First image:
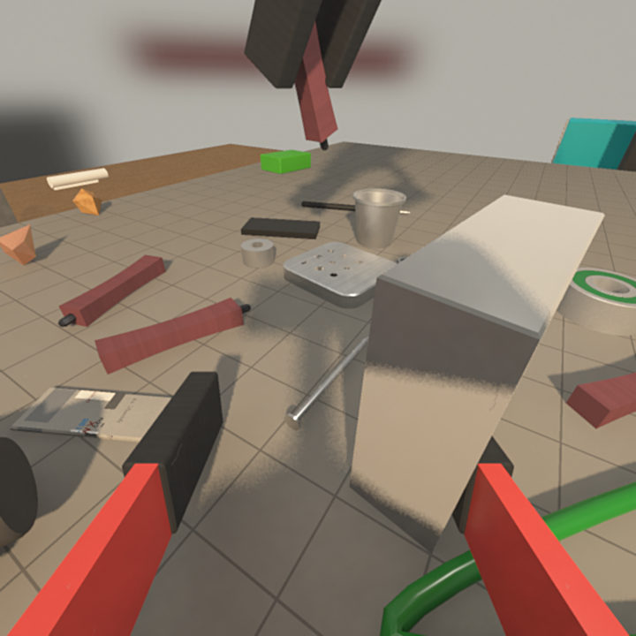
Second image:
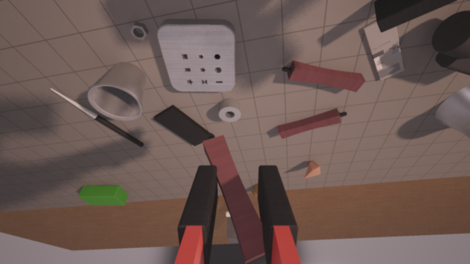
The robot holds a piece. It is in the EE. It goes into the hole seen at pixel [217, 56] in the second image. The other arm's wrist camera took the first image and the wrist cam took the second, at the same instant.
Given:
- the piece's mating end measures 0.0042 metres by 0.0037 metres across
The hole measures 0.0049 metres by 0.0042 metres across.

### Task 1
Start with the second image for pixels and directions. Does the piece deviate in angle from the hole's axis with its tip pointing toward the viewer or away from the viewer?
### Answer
Away
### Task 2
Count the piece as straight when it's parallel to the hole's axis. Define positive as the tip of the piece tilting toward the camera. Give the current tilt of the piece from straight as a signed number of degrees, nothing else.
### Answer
-4
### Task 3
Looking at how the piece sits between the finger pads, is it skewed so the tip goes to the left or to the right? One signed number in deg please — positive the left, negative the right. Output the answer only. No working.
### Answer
22
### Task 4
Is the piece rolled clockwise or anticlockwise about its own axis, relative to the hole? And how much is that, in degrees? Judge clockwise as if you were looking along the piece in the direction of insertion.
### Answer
Can't tell exactly from this view: somewhere between 12 degrees clockwise and 30 degrees anticlockwise. A closer look or another angle would help.
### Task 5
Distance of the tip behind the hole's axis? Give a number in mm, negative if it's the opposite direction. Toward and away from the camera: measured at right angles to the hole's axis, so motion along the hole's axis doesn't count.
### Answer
10
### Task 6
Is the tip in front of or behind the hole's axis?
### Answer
Behind
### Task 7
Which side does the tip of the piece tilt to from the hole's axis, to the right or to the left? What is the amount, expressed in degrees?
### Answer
Left, 21 degrees
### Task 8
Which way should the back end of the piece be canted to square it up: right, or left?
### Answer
It should be canted left.
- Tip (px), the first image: x=325, y=149
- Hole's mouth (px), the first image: x=333, y=275
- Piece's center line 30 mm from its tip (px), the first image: x=309, y=77
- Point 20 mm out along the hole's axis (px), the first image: x=335, y=241
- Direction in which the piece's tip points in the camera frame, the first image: [0.23, 0.60, 0.76]
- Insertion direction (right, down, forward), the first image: [-0.02, 0.82, 0.58]
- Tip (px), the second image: x=210, y=134
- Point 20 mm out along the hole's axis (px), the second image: x=215, y=73
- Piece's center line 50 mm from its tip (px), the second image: x=242, y=215
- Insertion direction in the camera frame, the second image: [0.00, -0.78, 0.63]
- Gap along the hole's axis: 64 mm
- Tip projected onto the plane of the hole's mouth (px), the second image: x=216, y=68
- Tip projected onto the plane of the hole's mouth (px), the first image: x=322, y=268
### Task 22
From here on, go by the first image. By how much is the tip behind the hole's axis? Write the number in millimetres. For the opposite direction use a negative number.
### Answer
7
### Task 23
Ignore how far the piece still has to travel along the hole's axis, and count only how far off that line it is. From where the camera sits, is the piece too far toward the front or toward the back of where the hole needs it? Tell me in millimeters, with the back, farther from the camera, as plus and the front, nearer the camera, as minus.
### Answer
+7 mm
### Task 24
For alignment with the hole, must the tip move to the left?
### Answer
No
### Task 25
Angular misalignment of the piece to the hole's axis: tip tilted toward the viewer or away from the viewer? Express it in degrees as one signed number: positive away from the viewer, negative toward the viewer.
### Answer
17
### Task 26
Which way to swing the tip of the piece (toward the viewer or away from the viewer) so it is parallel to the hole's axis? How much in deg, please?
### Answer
Toward, 17 degrees
